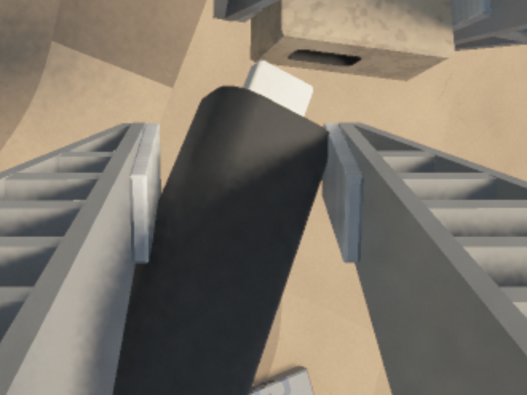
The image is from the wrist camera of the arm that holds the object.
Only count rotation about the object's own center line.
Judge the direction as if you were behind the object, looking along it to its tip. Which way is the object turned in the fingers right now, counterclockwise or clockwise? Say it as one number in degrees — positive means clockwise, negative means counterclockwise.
21.8
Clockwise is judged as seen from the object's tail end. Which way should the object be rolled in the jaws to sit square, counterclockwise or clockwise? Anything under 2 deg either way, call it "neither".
counterclockwise
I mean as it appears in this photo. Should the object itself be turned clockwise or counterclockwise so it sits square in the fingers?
counterclockwise
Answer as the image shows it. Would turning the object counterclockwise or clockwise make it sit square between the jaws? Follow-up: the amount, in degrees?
counterclockwise, 21.8 deg
